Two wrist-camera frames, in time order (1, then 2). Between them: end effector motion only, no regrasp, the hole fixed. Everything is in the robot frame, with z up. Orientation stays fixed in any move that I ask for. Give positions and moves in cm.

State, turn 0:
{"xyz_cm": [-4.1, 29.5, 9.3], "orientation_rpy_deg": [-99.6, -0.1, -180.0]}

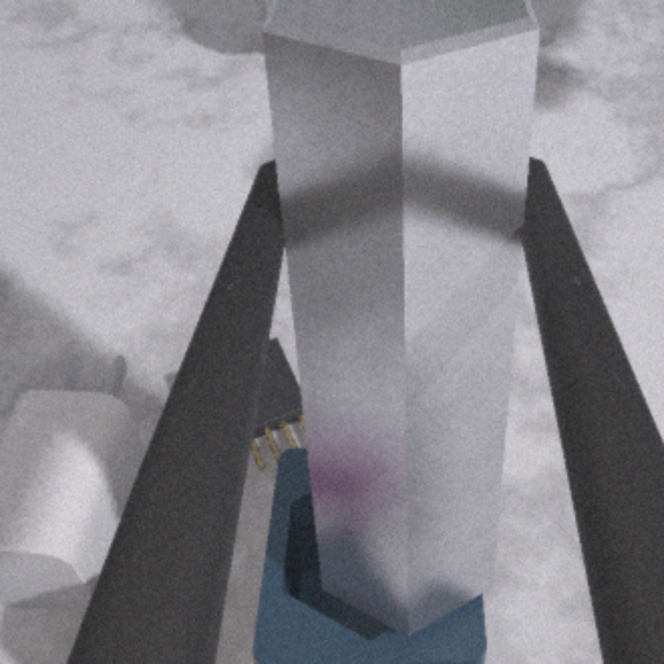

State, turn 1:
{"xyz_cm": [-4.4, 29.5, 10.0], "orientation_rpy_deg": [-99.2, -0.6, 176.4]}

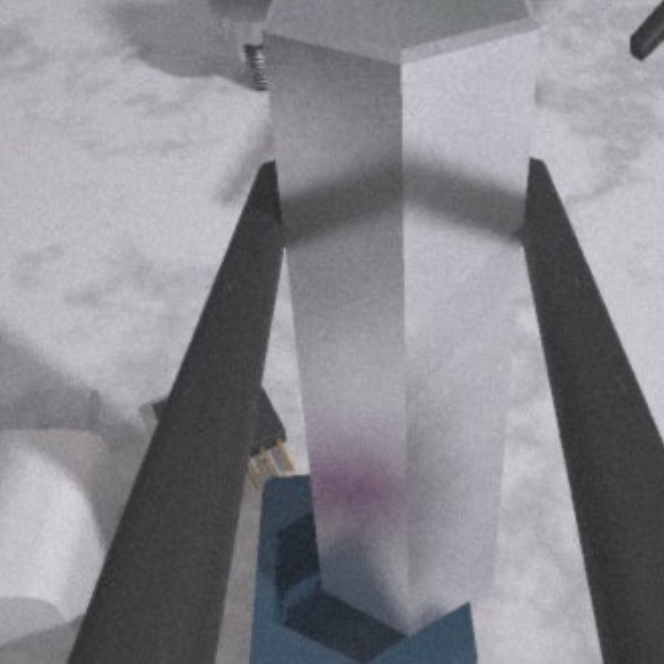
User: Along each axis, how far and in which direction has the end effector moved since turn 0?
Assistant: [-0.3, 0.0, 0.7]
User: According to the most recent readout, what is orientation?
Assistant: [-99.2, -0.6, 176.4]
